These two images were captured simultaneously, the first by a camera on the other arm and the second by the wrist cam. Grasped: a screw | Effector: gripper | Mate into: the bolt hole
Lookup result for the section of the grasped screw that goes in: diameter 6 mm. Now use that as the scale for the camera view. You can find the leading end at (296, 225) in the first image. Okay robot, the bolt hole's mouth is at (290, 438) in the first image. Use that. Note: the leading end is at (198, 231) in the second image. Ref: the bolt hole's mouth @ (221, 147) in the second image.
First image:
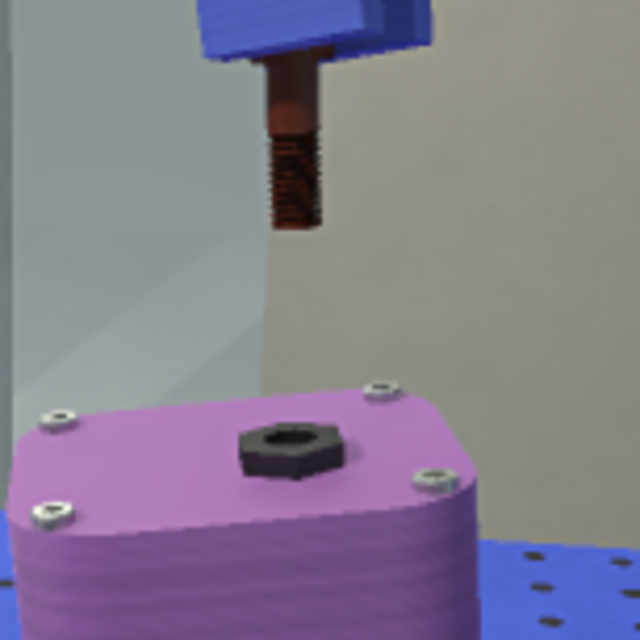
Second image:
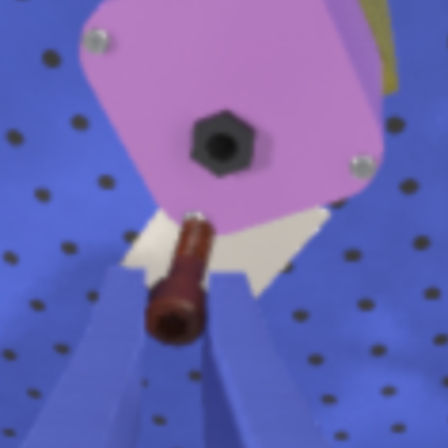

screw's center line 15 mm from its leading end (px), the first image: (292, 86)
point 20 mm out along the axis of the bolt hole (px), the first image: (279, 267)
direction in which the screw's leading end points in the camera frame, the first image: [0.06, 0.94, 0.33]
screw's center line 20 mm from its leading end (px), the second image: (176, 309)
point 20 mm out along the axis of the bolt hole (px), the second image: (204, 204)
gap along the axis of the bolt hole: 25 mm
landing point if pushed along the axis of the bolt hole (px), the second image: (220, 158)
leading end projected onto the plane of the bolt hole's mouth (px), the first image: (309, 439)
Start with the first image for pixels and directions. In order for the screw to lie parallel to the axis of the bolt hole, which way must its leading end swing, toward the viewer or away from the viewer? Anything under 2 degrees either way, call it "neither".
neither
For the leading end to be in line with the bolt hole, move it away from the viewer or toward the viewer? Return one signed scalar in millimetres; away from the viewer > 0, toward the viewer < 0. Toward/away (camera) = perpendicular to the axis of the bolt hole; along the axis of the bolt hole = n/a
1
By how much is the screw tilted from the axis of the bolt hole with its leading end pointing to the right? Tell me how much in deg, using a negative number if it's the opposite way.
-2
